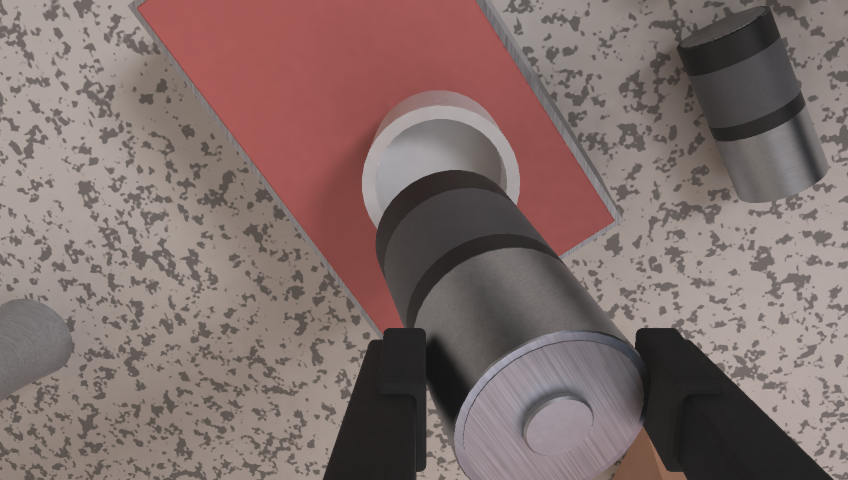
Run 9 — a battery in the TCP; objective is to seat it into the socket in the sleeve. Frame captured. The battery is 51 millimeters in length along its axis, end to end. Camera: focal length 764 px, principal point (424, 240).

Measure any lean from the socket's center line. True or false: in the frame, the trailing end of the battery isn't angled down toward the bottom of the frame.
False
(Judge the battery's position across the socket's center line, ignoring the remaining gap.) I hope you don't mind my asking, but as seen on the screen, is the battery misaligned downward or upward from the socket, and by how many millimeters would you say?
Downward, 3.2 mm
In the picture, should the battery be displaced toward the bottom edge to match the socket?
No
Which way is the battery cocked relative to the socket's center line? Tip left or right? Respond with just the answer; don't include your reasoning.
left
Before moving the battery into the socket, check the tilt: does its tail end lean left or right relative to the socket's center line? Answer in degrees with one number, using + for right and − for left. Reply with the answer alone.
14
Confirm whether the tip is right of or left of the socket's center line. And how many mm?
right, 0.5 mm
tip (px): (446, 237)
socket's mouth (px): (440, 185)
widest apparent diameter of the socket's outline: 132 px
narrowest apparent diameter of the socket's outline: 128 px
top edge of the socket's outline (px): (441, 119)
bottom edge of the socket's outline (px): (440, 248)
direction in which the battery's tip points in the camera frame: [-0.24, -0.45, 0.86]
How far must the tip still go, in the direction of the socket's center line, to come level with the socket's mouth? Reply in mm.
Can't tell exactly from nearly end-on: roughly 25 to 43 mm. A look from the side would help.
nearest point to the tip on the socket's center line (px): (444, 219)
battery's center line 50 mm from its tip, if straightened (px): (459, 359)
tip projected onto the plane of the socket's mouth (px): (443, 200)
